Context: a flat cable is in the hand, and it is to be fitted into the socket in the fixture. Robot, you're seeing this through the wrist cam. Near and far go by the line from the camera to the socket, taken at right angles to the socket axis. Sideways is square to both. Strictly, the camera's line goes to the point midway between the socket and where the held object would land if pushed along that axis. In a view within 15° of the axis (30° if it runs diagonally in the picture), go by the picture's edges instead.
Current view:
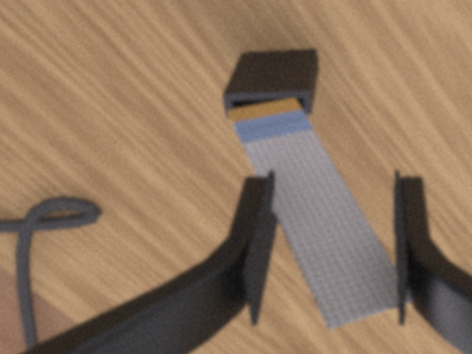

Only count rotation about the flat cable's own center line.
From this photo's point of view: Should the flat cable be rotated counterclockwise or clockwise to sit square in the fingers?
Counterclockwise
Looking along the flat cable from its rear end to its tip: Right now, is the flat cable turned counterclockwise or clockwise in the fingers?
Clockwise
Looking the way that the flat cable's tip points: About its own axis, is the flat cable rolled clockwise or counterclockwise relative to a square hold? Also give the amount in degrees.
Clockwise, 5°
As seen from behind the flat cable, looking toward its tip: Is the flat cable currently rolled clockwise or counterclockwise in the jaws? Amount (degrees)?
Clockwise, 5°
